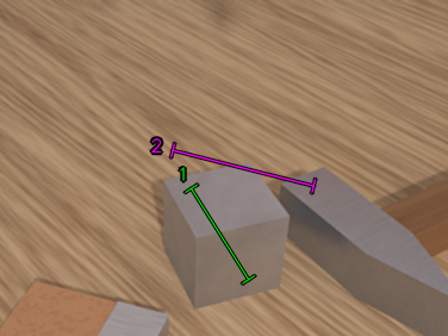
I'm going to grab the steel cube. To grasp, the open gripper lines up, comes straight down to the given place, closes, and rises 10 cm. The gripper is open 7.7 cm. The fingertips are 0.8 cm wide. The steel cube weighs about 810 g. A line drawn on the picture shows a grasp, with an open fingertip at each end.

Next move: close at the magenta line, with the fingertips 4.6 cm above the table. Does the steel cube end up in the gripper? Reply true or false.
false
